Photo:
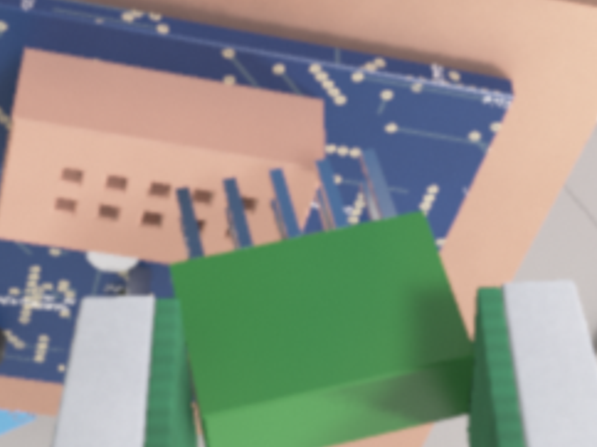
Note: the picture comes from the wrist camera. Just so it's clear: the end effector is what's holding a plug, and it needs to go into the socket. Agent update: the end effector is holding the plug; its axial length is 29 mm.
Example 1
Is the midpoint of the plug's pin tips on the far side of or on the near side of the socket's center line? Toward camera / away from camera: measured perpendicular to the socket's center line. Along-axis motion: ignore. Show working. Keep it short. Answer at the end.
Leading end at (276, 187), socket at (154, 205)
Gap along the axis ≈ 6.4 mm
Pushed straight in, it lands at (276, 144)
Its miss has a component of 65.2 px to the near side
Scale that way ≈ 6.04 px/mm
Offset = 65.2 / 6.04 = 10.8 mm
Answer: Near side
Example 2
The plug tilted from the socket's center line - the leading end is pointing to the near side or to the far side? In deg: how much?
4° to the near side
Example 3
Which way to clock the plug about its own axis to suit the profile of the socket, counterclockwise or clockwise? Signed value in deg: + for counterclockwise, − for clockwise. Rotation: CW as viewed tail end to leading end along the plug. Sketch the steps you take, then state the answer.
Across its leading end, its midline runs from (177, 207) to (373, 167)
Matched to the socket, that would run from (179, 189) to (369, 185)
So it's rolled about 16° counterclockwise
Answer: -16
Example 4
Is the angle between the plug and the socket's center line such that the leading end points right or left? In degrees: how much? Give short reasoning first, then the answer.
Leading end at (276, 187)
20 mm back along its center line: (320, 341)
If it were straight, that would be at (276, 337)
The difference has a component of 45.1 px right
At about 10.08 px/mm, that's 45.1 / 10.08 = 4.5 mm
Its tail end leans asin(4.5 / 20) = 13° that way, so its leading end points left
Answer: 13° left
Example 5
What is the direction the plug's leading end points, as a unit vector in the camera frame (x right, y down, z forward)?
[-0.24, -0.70, 0.67]
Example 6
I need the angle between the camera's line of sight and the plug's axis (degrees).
53
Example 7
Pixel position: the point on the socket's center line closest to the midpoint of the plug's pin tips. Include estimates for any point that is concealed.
(151, 248)
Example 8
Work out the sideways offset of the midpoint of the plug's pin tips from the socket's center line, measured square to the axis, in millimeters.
17.3
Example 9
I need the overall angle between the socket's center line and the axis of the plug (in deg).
13
